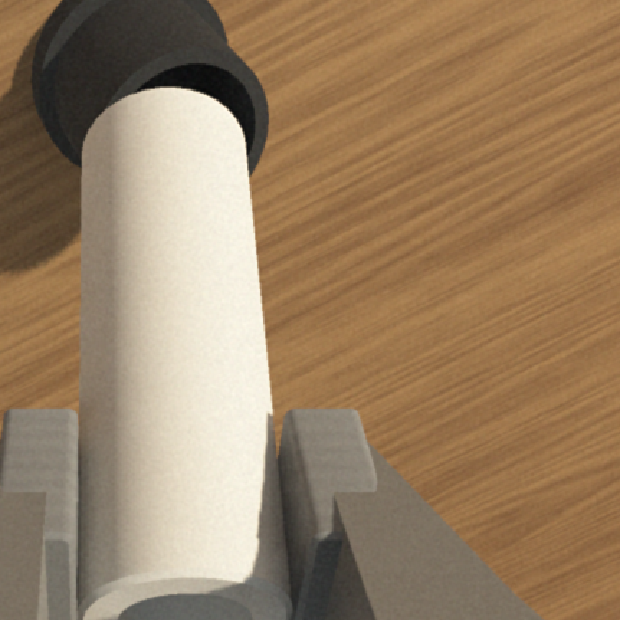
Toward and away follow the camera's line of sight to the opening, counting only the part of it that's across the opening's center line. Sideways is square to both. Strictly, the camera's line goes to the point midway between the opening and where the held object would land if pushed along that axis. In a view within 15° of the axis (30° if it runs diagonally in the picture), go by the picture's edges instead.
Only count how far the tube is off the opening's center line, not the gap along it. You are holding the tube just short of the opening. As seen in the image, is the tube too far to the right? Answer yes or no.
No
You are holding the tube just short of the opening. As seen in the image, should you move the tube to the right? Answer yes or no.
Yes
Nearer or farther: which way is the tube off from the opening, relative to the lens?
Nearer
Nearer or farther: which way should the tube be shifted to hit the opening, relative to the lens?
Farther
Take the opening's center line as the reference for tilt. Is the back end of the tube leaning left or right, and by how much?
Left, 22°
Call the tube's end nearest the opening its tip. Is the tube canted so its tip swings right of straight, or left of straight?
Right
